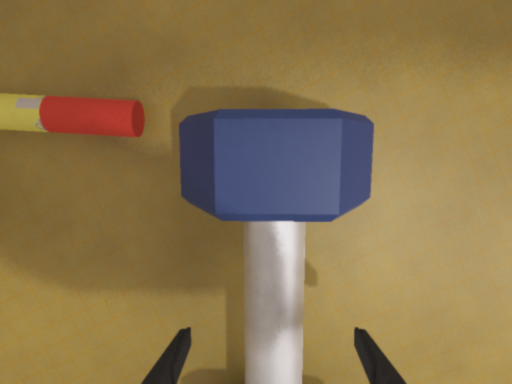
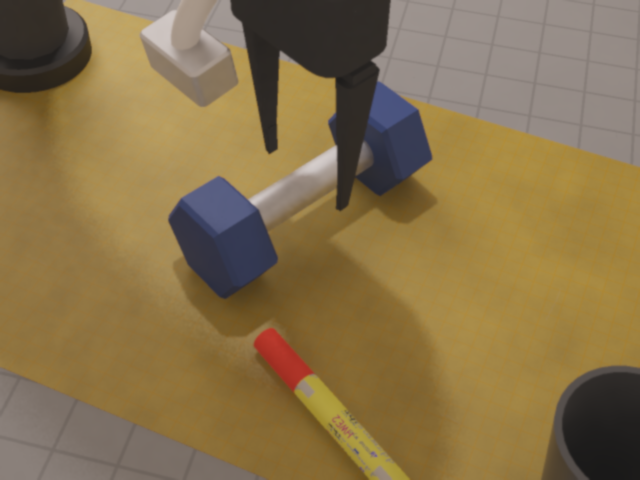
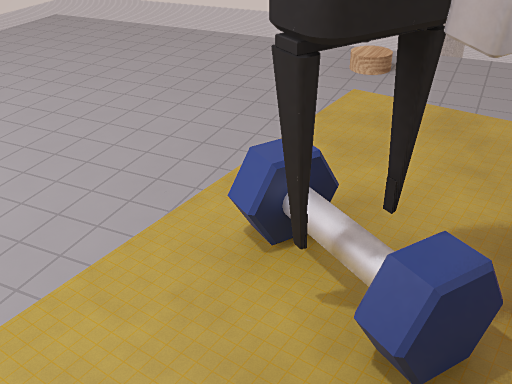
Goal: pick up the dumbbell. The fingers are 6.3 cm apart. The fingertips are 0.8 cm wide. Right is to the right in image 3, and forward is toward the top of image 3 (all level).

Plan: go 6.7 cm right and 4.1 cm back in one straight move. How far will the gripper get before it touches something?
About 4.7 cm
